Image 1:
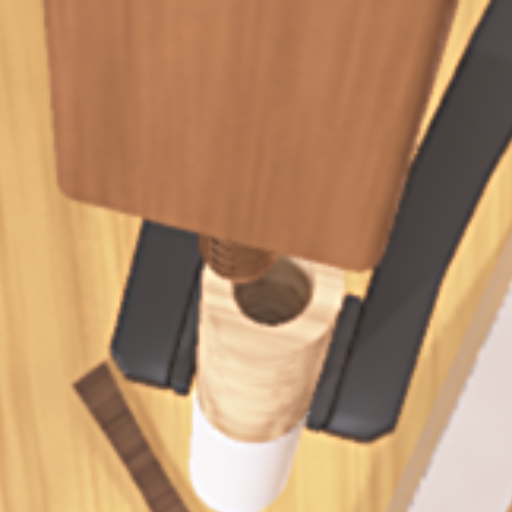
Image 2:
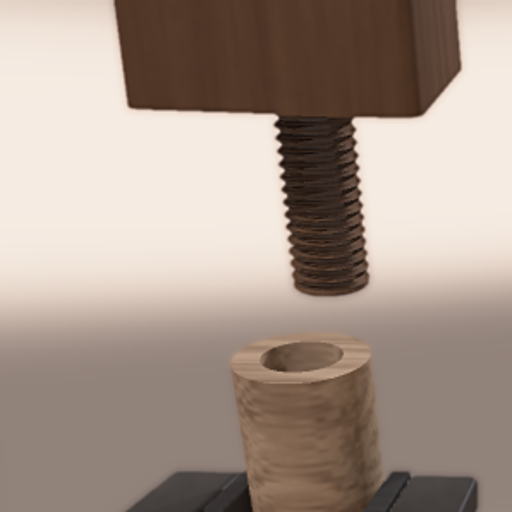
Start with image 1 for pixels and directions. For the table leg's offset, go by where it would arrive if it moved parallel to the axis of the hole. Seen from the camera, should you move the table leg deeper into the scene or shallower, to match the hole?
Deeper
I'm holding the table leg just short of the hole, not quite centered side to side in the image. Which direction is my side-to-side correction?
Rightward.
